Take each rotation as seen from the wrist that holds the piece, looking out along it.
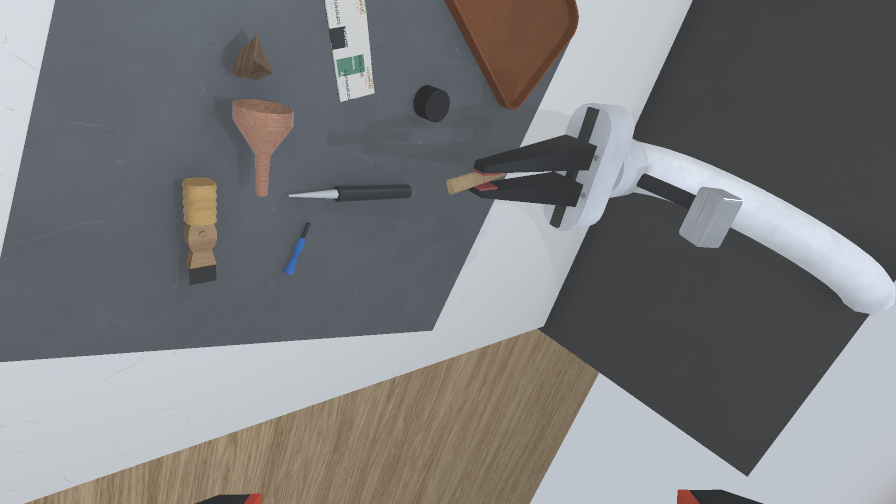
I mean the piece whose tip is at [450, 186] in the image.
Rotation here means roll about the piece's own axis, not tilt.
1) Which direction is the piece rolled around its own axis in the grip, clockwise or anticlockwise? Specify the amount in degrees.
clockwise, 28.5°
